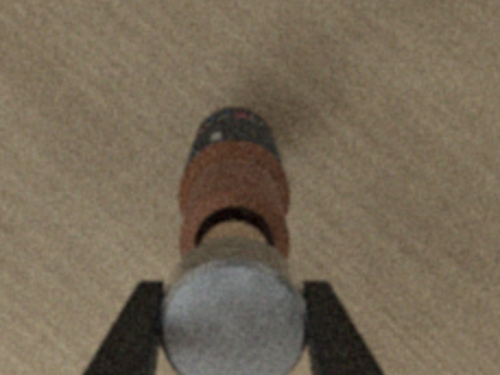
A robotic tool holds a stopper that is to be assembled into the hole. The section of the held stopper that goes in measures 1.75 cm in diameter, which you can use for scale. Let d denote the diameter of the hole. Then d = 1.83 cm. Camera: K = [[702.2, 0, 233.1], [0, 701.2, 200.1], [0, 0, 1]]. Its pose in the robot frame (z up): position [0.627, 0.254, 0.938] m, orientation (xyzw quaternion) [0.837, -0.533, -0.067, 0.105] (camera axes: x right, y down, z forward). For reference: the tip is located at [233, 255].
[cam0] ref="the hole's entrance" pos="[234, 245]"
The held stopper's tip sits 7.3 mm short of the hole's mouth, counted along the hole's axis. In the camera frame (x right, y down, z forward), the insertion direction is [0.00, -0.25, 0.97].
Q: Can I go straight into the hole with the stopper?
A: Yes. It's lined up and straight, so slide it straight in.
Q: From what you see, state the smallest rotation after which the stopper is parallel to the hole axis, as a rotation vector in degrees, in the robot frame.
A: [0, 0, 0]
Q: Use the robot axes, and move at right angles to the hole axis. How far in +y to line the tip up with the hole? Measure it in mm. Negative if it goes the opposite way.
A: -0.2
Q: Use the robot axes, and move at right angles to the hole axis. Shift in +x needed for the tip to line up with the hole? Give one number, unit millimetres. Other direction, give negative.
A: 0.0
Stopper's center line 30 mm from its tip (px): [233, 311]
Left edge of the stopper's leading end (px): [199, 255]
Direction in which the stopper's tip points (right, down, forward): [0.00, -0.25, 0.97]
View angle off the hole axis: 18°
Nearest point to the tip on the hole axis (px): [234, 255]
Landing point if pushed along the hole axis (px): [233, 244]
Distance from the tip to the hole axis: 0.2 mm
